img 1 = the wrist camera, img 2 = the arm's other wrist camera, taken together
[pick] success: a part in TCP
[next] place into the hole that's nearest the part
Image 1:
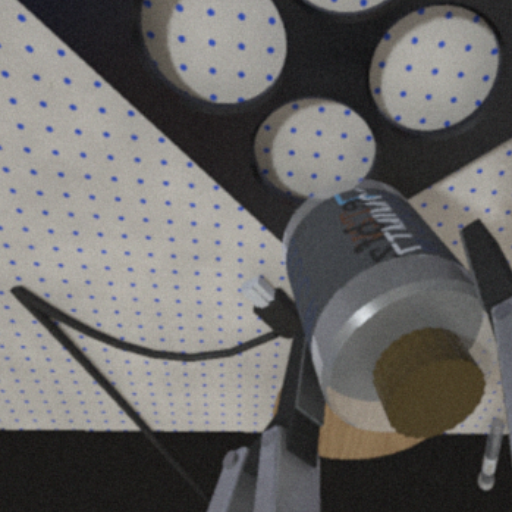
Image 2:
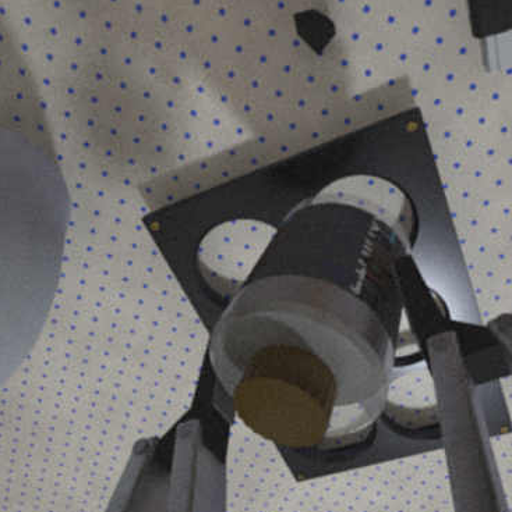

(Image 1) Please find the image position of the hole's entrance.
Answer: (315, 158)
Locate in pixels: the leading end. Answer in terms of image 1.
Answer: (350, 241)
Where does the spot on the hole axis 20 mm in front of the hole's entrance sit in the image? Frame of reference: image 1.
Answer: (315, 184)
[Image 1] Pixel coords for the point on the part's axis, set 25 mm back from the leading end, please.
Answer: (370, 277)
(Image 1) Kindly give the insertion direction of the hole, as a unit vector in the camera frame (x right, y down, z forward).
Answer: [-0.08, -0.63, 0.77]
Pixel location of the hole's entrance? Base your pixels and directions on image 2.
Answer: (359, 229)
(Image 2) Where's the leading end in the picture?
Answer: (343, 251)
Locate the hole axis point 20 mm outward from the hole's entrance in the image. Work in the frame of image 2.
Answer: (362, 247)
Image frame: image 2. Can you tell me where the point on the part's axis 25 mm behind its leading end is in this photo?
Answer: (328, 288)
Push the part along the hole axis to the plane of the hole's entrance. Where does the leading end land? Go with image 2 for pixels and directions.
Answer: (339, 207)
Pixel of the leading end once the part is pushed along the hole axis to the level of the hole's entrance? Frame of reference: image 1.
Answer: (344, 174)
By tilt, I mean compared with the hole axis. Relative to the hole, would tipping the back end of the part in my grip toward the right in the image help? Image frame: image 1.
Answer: No
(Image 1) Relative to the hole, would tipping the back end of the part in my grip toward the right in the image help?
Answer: No
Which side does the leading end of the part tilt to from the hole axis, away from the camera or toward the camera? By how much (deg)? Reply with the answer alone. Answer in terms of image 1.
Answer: 10° away
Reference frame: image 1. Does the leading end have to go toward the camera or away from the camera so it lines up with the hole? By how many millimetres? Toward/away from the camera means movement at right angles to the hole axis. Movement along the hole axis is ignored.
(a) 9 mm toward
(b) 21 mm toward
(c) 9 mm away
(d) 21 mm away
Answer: a
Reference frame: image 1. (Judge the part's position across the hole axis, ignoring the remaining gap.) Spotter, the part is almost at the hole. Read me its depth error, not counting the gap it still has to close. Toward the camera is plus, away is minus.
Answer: -9 mm
